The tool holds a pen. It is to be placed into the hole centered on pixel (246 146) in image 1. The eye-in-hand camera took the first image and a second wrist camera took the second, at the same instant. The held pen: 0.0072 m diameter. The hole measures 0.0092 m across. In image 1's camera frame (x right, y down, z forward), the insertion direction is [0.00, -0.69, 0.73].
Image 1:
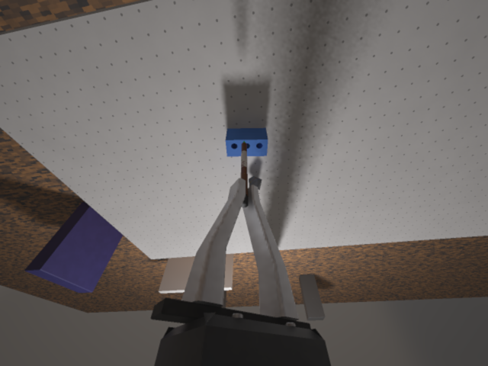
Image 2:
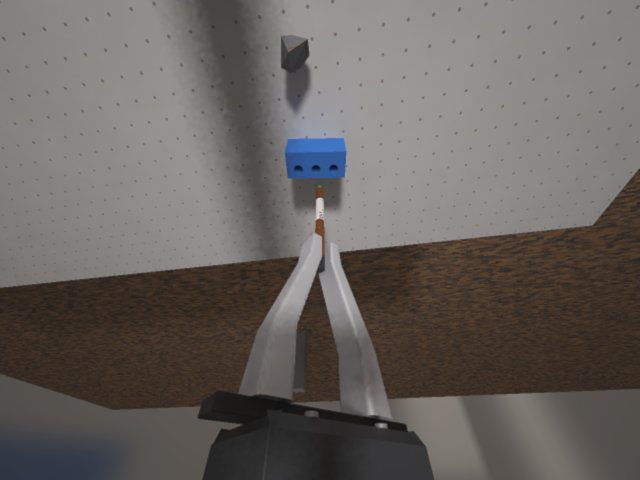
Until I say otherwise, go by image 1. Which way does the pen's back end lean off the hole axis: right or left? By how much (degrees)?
0°

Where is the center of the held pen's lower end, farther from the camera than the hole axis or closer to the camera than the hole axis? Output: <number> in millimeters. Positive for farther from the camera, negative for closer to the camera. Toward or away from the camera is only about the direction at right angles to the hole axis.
-13.1

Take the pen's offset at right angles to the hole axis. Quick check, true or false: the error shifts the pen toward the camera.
True
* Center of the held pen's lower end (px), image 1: (244, 141)
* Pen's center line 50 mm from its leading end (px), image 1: (244, 164)
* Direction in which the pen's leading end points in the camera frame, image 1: [0.00, -0.69, 0.73]
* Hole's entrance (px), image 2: (316, 169)
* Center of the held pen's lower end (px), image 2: (319, 185)
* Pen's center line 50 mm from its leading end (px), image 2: (319, 215)
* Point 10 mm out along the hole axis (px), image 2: (315, 174)
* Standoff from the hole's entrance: 8.8 mm
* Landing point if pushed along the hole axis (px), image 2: (319, 181)
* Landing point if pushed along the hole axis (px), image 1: (244, 137)

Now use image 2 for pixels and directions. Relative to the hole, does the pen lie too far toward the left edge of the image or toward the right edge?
It lies too far toward the right edge.

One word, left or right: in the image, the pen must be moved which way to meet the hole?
left
